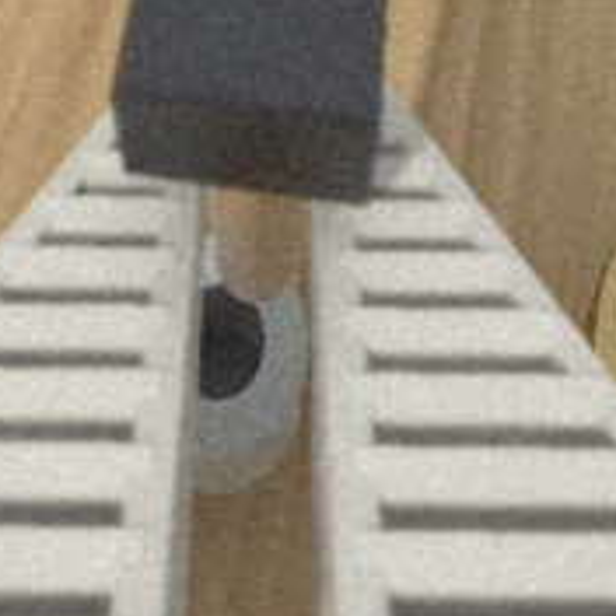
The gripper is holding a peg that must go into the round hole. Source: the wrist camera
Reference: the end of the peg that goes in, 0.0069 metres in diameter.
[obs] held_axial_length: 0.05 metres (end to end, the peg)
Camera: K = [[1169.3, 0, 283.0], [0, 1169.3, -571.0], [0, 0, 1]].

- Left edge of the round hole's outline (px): (171, 340)
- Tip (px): (257, 252)
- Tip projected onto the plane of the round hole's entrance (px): (255, 327)

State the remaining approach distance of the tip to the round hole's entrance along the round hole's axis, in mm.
Hard to tell from nearly end-on: probably 22 to 38 mm. A look from the side would help.

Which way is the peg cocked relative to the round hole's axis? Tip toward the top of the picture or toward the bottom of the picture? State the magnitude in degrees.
Down, 1°

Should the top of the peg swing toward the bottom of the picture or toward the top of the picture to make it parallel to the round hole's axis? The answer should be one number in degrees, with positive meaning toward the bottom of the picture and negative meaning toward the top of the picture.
1
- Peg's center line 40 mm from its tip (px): (260, 48)
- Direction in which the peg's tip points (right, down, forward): [-0.02, 0.77, 0.64]
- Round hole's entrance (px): (218, 340)

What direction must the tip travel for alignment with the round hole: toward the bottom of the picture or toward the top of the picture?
Down

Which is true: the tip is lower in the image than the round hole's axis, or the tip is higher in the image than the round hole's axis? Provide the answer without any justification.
Higher

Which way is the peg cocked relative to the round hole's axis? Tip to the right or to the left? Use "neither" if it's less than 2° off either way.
neither
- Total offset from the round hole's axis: 3.7 mm
